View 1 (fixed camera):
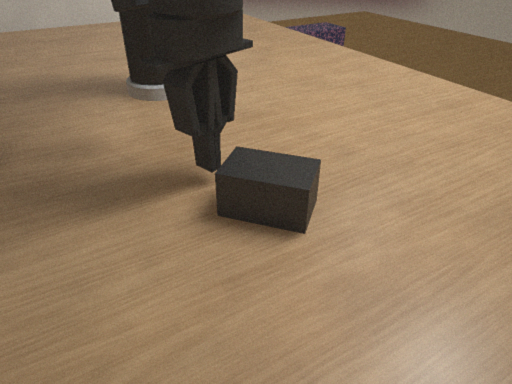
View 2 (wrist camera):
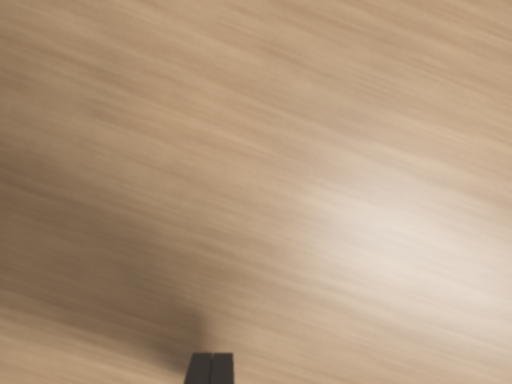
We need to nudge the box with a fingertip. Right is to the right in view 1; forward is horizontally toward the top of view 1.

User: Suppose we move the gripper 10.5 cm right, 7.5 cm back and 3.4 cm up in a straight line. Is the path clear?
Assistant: No.
